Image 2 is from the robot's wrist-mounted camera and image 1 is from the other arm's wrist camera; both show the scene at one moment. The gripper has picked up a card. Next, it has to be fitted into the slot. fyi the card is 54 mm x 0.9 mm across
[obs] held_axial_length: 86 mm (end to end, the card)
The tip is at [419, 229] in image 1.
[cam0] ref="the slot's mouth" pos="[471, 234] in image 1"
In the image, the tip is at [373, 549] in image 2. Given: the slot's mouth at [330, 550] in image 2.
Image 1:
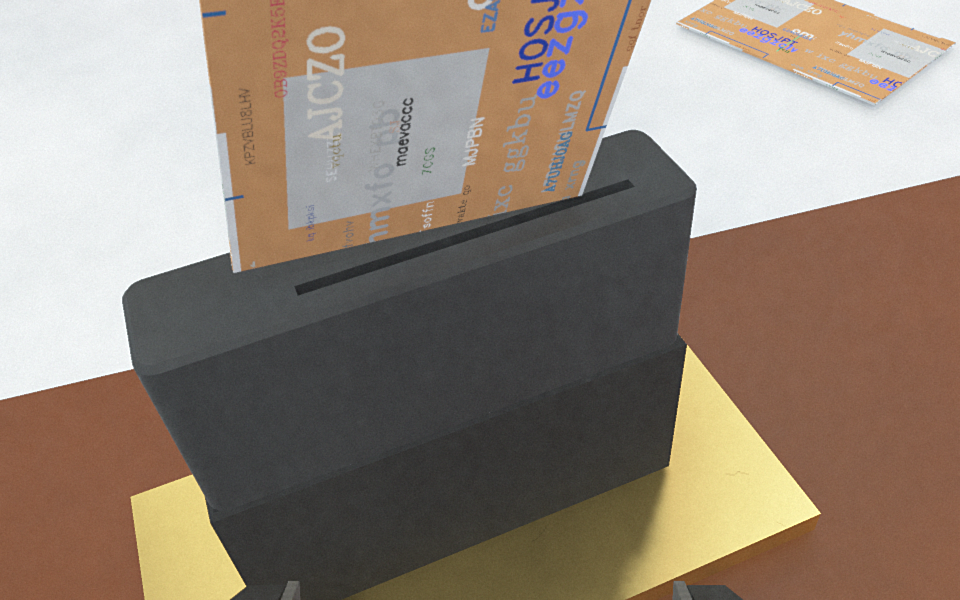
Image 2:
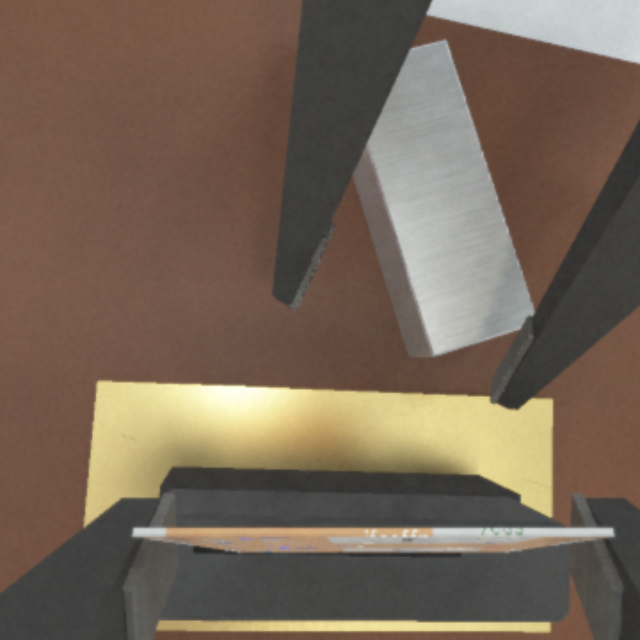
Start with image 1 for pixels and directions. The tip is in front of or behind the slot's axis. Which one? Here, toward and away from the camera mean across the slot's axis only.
in front

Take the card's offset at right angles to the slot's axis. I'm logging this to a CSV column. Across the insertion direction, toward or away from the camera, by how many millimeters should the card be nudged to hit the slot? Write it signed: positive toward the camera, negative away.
-3.4

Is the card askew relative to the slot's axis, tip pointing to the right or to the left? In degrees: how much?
12° left

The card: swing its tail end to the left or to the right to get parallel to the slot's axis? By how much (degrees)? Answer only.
12° left

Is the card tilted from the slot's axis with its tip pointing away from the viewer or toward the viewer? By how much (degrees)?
9° away

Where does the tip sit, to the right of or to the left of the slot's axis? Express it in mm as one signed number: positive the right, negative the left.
-7.5

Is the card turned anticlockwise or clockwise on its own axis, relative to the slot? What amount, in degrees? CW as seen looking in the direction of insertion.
2° anticlockwise

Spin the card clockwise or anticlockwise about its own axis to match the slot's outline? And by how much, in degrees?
2° clockwise

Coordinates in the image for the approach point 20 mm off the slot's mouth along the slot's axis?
[459, 123]

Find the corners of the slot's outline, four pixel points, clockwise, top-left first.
[295, 285], [627, 179], [633, 187], [299, 295]

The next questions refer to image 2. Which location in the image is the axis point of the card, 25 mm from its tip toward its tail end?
[373, 546]

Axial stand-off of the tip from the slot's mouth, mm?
5.1 mm

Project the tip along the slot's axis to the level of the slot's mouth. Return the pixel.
[369, 544]

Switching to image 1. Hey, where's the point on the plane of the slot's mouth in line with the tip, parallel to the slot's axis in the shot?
[423, 255]

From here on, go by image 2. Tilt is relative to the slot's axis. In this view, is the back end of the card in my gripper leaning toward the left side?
Yes

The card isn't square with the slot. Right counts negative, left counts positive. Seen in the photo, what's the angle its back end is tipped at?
8°
